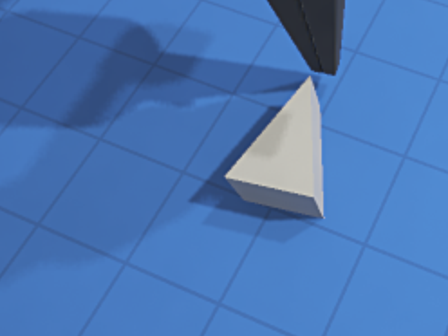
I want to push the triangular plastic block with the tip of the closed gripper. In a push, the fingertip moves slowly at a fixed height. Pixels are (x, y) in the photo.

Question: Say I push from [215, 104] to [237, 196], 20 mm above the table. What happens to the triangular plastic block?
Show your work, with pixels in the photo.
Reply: In the photo, it goes mostly down.
The center of mass is at [290, 161]. Projected to the push's height, it's at [288, 156].
The push's line passes left of the center of mass.
Pushing down, left of the center of mass, turns it counterclockwise.
Answer: It slides, and turns counterclockwise by about 25° (seen from above).
